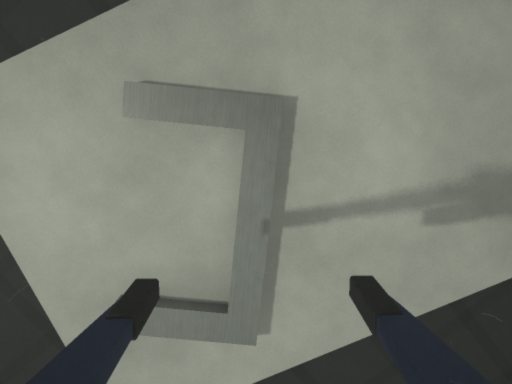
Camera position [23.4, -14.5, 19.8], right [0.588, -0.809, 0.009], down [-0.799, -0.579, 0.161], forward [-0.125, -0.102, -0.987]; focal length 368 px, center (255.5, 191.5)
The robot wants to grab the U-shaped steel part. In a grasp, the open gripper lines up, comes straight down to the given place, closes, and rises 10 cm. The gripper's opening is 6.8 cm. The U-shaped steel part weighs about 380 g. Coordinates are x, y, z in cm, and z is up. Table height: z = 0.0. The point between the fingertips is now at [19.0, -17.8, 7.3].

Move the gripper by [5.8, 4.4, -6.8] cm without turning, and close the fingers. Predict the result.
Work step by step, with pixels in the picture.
Open fingertips: [184, 98] and [317, 96]
Their height above the table: 0.5 cm
Way in: a finger hits the U-shaped steel part at [166, 89].
Answer: A finger hits the U-shaped steel part on the way in.

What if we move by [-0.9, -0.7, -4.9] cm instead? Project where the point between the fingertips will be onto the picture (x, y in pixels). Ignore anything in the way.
[254, 267]

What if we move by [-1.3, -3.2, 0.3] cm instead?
[304, 368]

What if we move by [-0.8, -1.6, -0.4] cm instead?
[275, 323]

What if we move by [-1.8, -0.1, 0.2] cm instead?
[226, 328]

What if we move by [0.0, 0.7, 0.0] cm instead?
[239, 277]

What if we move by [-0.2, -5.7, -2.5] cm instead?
[354, 338]
